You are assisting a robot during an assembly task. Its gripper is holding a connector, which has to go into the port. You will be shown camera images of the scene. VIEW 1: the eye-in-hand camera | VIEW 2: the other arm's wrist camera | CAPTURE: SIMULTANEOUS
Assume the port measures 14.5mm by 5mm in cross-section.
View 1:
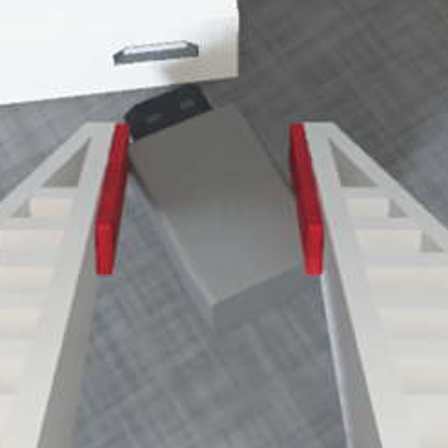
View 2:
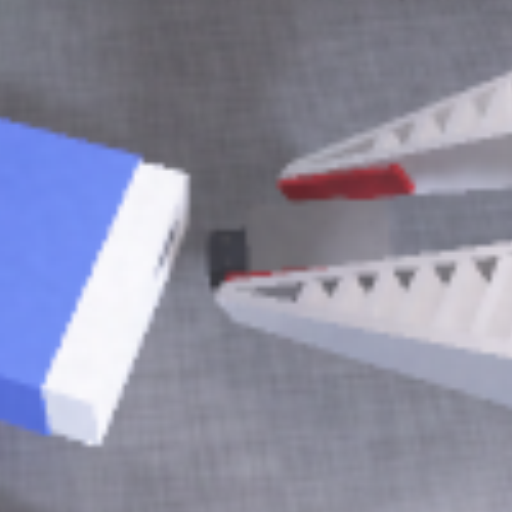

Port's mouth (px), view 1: (155, 52)
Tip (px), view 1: (161, 101)
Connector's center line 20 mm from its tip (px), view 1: (211, 190)
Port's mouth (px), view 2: (166, 247)
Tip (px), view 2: (209, 258)
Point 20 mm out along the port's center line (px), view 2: (252, 270)
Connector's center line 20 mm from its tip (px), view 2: (298, 250)
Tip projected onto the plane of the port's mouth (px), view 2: (166, 247)
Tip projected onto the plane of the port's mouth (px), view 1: (155, 52)

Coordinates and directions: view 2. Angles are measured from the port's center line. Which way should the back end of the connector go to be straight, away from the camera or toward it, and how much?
Toward the camera, 2 degrees.

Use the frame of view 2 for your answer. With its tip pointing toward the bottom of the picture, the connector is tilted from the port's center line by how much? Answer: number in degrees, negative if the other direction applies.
21

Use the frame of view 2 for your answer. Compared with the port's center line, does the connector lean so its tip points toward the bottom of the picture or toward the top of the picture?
Down

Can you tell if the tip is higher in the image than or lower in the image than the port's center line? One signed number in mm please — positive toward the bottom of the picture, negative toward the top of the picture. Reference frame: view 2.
0
